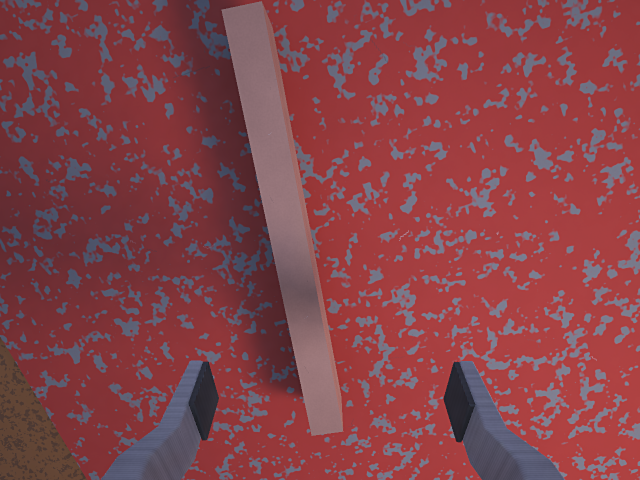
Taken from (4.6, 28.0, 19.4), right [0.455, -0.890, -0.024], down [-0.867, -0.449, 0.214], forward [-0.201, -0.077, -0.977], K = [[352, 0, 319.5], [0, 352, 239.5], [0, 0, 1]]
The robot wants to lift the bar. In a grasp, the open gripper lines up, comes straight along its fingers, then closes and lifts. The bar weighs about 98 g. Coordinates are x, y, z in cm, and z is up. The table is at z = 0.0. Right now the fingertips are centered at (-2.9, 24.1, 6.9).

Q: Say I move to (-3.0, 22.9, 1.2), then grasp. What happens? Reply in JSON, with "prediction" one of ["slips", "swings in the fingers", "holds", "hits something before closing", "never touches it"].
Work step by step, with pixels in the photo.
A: Open fingertips: (265, 329) and (432, 329)
Their height above the table: 1.2 cm
Way in: clear.
The fingers overlap it by 2.2 cm from their tips.
Width at the pads: 2.5 cm
Once gripped, the pads press on it head-on.
Weight: about 98 g
Center of mass: (293, 240)
The pads can hold that.
Answer: {"prediction": "holds"}

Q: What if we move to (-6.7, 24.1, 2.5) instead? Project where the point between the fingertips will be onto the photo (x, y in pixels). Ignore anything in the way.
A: (297, 387)

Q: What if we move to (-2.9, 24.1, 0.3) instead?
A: (329, 311)

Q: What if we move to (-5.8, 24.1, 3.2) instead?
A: (303, 382)

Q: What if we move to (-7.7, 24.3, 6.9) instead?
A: (272, 466)
